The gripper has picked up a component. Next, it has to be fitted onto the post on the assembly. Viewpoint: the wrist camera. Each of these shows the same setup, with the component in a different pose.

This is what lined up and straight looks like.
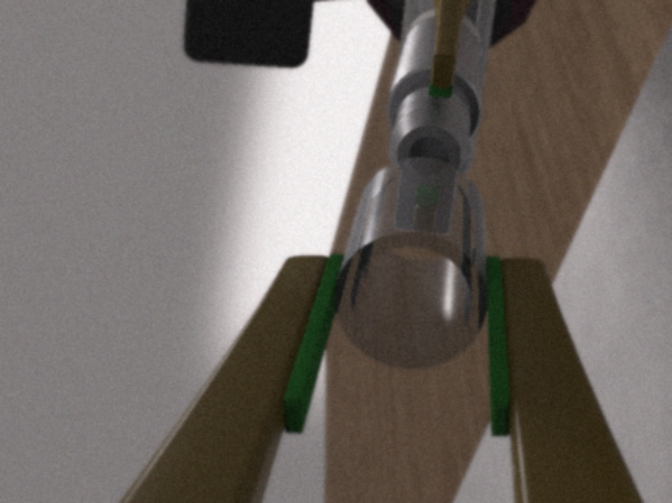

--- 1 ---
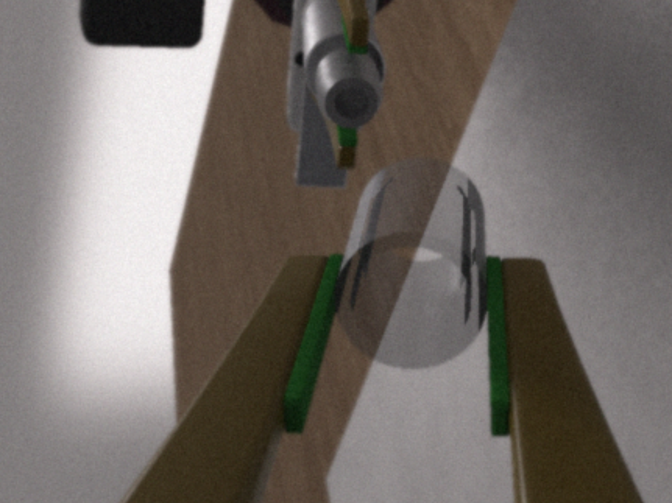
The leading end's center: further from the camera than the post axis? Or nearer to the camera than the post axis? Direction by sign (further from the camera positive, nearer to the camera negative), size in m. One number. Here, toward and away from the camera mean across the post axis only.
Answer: 0.000
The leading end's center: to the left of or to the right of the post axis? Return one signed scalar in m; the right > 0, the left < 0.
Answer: 0.008
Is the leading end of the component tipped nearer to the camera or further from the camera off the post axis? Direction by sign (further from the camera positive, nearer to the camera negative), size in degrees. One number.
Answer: 2.8
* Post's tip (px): (351, 103)

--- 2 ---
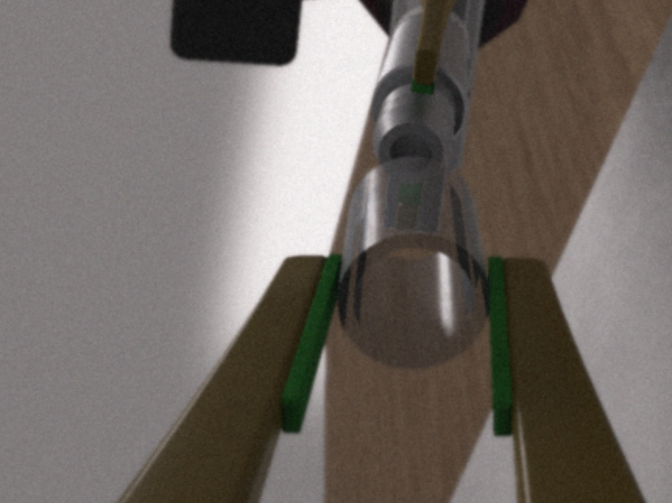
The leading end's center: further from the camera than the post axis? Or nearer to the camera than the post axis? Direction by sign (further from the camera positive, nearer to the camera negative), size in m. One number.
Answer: 0.001
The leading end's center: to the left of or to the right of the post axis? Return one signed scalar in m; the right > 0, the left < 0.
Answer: 0.002
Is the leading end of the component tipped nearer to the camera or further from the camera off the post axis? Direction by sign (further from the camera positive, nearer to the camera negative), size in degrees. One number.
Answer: -0.1
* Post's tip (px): (410, 153)

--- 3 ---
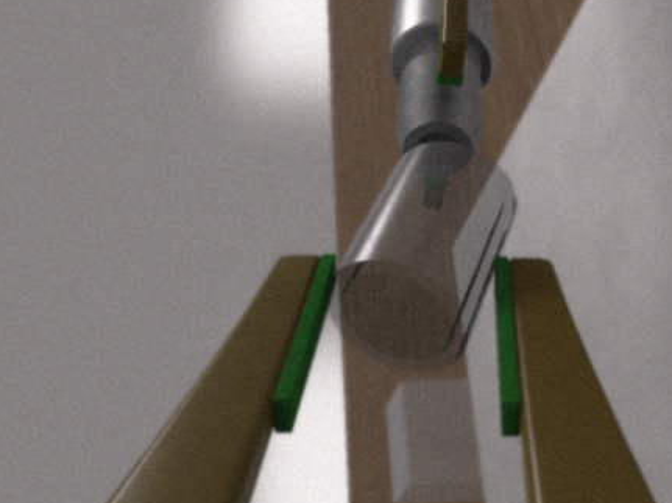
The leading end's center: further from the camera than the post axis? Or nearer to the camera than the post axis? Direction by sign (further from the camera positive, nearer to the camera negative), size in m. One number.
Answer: -0.002
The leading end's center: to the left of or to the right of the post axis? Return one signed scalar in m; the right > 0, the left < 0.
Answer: 0.003
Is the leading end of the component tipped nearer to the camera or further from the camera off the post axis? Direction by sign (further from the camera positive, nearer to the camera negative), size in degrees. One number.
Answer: 0.7
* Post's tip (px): (437, 150)

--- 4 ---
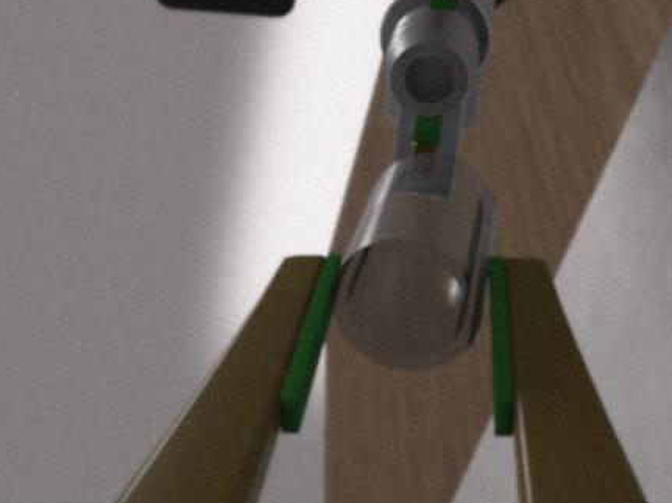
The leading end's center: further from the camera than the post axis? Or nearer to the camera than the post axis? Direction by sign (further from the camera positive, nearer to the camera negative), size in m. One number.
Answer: 0.021
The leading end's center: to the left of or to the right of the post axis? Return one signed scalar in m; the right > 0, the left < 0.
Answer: 0.003
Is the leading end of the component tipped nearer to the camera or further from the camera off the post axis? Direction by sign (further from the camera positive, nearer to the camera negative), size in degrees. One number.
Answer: -4.2
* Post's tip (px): (429, 79)

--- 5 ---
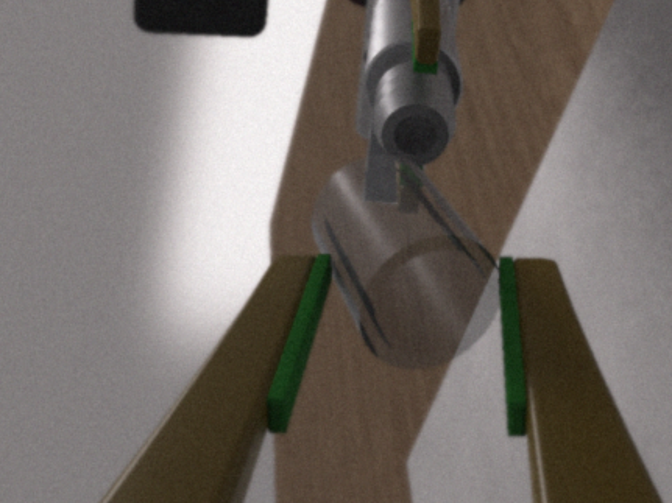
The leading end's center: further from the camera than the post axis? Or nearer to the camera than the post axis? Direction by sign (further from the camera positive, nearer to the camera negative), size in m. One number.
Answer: 0.004
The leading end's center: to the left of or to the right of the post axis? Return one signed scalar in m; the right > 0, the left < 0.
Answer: -0.007
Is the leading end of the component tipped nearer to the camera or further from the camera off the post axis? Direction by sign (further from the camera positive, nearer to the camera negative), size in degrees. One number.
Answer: -0.5
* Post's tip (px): (415, 135)

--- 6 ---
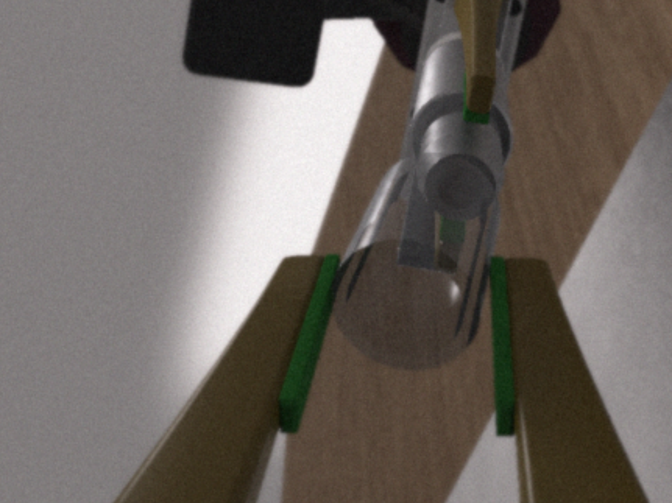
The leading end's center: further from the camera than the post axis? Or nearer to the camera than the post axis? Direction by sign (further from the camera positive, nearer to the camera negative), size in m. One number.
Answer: 0.000
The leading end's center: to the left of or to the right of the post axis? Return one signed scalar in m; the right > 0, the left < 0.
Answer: -0.003
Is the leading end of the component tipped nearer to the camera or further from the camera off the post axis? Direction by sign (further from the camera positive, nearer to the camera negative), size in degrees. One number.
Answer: -7.1
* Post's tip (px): (460, 187)

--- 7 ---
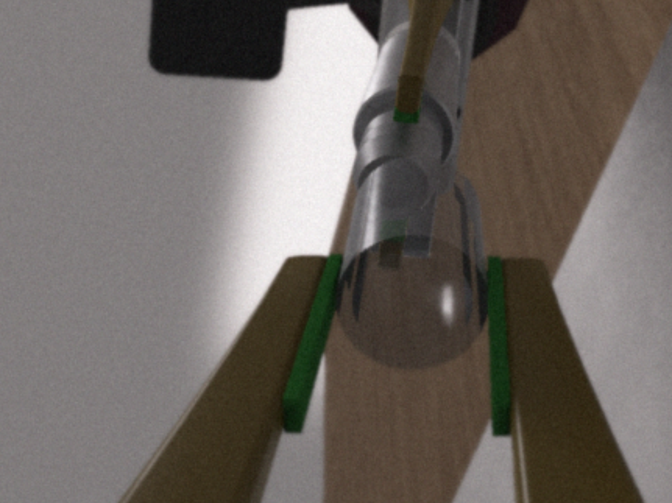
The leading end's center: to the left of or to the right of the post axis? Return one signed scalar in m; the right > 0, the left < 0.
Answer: 0.005
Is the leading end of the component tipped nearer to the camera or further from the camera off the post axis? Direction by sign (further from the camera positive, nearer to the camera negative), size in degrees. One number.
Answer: -1.3
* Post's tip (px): (392, 188)
